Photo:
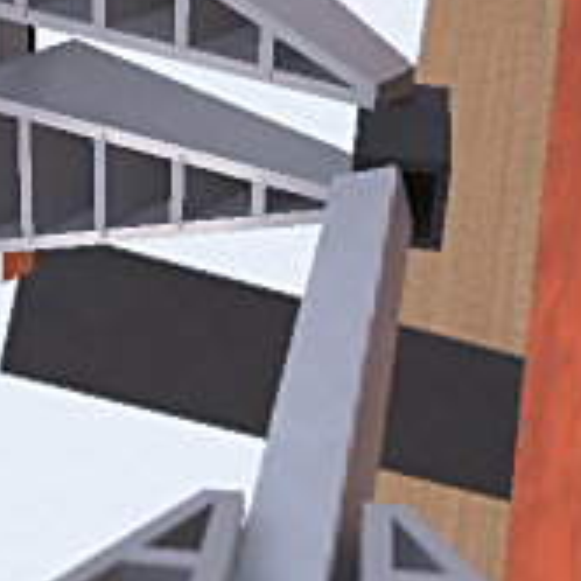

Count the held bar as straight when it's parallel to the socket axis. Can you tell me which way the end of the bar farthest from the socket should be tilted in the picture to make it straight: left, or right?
Right
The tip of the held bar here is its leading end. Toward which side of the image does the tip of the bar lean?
Right
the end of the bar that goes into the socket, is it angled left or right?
right
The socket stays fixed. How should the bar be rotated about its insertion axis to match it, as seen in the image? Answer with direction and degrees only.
clockwise 18 degrees
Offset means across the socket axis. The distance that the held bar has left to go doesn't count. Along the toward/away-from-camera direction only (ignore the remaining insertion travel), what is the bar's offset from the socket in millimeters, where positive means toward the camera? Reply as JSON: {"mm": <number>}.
{"mm": 1.3}
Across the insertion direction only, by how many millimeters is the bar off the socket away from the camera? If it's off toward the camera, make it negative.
-1.3 mm
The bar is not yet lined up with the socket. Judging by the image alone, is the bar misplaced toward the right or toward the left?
Toward the left
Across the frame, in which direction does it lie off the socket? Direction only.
left
